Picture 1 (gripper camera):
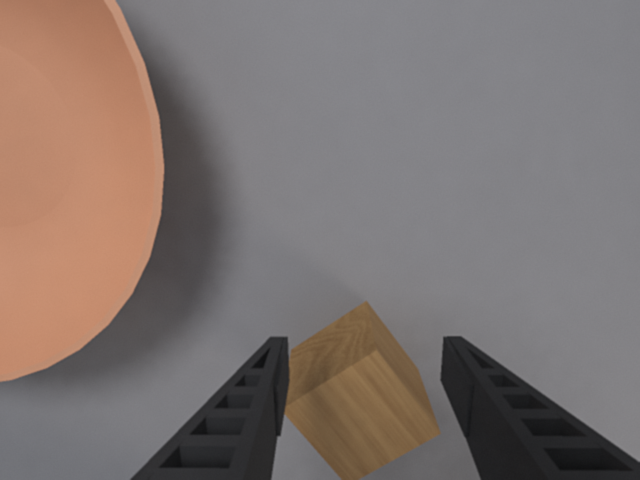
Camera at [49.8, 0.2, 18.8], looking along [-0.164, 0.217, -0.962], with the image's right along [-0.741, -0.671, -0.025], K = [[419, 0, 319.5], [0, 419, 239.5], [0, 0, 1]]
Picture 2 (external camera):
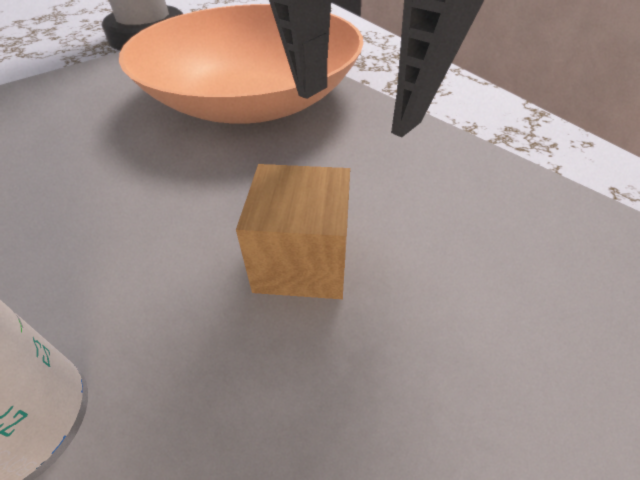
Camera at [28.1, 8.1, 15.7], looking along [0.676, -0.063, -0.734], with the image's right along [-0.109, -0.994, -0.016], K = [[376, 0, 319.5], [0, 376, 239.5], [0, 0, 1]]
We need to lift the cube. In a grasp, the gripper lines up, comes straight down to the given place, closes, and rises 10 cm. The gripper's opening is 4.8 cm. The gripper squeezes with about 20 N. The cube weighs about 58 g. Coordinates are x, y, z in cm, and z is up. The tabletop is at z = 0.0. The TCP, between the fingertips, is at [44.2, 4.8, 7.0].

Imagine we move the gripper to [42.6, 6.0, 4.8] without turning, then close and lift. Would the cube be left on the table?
Yes.

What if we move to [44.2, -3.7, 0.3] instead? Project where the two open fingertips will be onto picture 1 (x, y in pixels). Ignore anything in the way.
[434, 144] and [547, 142]

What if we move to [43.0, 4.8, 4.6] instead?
[317, 341] and [445, 340]
